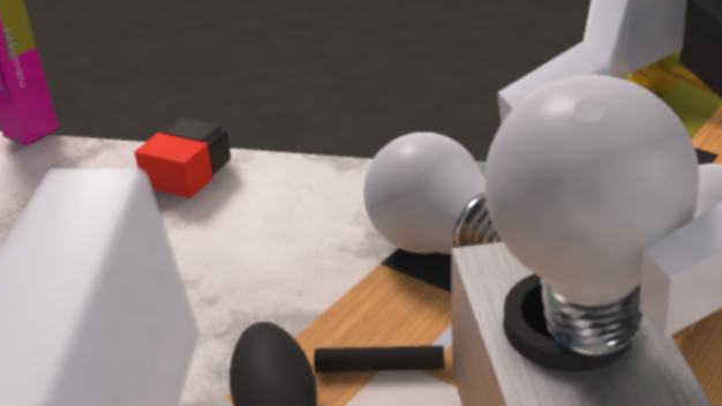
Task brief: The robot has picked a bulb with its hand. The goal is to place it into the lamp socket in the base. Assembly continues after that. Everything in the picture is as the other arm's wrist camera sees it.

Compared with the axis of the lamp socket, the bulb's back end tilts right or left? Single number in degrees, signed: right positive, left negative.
-4

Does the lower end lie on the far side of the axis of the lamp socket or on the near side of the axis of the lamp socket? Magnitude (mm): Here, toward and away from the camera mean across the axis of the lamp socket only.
Near side, 6 mm

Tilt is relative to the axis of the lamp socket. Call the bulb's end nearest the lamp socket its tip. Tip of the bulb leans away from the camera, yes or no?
Yes

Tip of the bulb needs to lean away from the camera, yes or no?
No
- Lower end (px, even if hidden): (594, 314)
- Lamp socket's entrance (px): (570, 309)
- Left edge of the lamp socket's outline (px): (521, 304)
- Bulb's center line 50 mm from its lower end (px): (591, 196)
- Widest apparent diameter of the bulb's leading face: 90 px
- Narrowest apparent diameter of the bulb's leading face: 77 px
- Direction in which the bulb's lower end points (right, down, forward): [0.09, 0.59, 0.80]
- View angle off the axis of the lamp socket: 50 deg
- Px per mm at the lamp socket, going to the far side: 2.4
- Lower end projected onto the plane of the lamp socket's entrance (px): (592, 327)
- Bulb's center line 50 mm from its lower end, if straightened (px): (612, 150)
